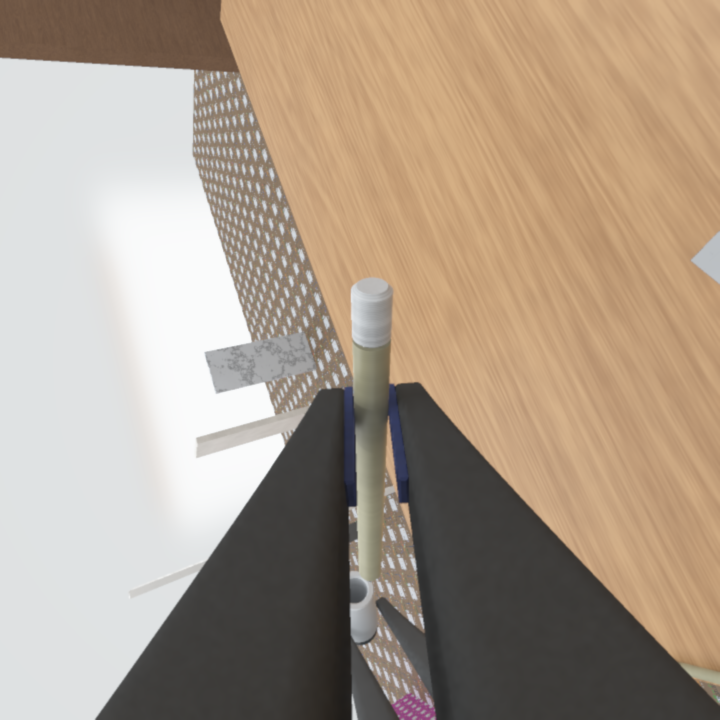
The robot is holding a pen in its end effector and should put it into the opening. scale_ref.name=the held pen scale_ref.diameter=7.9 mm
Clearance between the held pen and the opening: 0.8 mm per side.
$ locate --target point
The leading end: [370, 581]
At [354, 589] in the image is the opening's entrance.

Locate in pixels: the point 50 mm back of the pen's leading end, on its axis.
[370, 506]
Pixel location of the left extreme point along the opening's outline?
[342, 591]
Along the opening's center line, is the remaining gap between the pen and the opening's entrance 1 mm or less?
No
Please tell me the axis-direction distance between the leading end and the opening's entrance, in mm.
6 mm
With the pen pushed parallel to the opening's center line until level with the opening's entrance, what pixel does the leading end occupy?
[370, 589]
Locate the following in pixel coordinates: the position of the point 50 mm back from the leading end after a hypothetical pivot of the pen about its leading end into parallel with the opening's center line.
[361, 497]
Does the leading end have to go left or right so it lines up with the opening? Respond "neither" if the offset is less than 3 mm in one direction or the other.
Left
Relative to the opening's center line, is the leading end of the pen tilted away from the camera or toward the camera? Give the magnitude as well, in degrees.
Away, 4.0°
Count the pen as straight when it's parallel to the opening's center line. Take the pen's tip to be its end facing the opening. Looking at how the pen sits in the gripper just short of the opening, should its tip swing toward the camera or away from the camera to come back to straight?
Its tip should swing 4.0° toward the camera.
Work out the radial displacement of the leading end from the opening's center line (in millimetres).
6 mm
